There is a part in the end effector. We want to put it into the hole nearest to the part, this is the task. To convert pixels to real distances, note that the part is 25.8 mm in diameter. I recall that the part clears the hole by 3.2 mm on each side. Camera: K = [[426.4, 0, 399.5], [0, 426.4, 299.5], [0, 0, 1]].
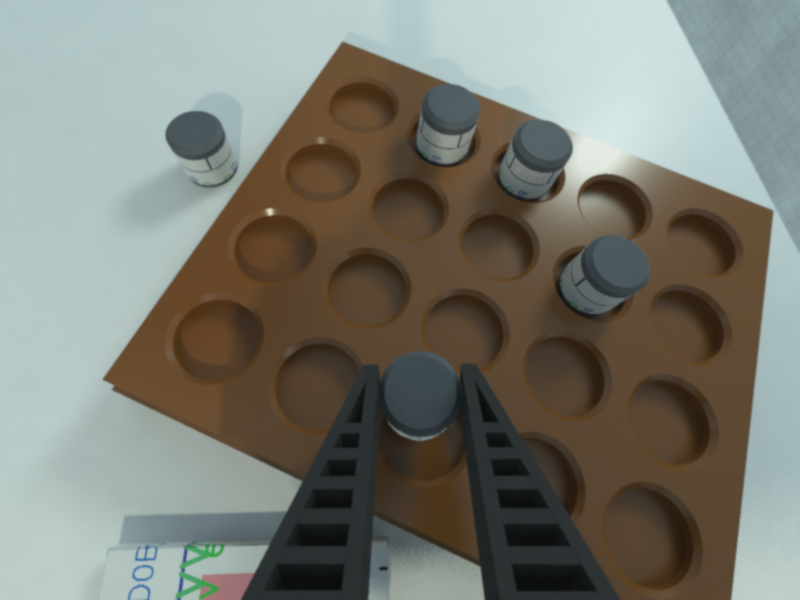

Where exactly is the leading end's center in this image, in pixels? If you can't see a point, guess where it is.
[418, 403]
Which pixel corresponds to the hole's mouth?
[424, 433]
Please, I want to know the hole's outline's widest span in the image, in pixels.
92 px
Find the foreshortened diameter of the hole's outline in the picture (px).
87 px
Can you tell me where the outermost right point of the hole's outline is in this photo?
[468, 433]
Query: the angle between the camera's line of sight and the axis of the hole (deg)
9°
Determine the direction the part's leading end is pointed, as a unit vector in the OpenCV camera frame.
[0.03, 0.36, 0.93]
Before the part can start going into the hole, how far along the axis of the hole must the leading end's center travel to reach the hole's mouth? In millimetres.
Can't tell exactly from nearly end-on: roughly 0 to 14 mm. A side view would settle it.
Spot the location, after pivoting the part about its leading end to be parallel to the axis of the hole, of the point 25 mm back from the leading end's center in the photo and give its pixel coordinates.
[428, 393]
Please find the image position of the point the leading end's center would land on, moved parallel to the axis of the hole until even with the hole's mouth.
[417, 405]
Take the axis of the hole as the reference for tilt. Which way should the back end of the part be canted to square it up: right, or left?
It should be canted right.
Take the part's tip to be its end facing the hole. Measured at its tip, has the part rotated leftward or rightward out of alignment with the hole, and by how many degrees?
Rightward, 6°
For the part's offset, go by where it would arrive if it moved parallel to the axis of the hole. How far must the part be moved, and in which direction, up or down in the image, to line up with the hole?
10.1 mm down
